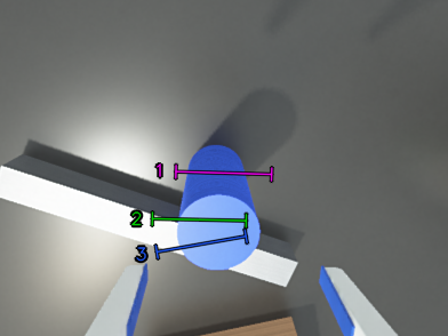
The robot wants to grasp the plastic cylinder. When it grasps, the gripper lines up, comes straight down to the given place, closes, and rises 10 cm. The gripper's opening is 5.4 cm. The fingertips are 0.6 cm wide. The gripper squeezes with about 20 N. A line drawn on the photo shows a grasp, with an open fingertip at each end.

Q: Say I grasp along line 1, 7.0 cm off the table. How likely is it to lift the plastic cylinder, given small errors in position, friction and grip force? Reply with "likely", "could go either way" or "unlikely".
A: unlikely
